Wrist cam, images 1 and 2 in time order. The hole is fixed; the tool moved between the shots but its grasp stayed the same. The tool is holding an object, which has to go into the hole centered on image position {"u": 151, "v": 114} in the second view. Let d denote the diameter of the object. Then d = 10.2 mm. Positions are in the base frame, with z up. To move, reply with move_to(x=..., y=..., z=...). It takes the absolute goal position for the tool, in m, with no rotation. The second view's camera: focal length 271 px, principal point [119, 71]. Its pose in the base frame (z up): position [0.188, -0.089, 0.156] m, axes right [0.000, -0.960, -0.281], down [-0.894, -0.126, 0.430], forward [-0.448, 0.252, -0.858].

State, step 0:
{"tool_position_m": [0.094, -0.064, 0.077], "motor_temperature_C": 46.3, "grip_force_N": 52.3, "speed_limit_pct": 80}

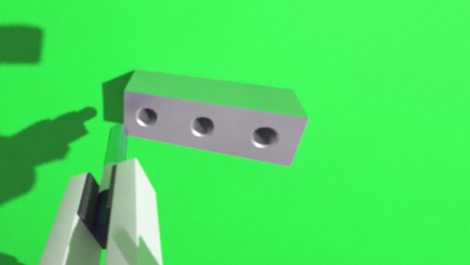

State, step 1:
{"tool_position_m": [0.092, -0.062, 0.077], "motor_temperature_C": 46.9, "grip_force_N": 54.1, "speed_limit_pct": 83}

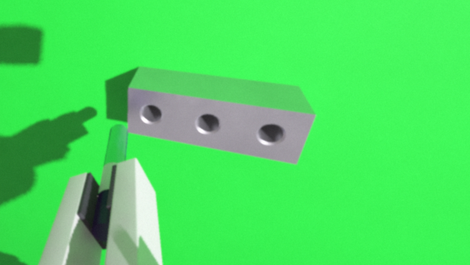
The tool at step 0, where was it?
[0.094, -0.064, 0.077]
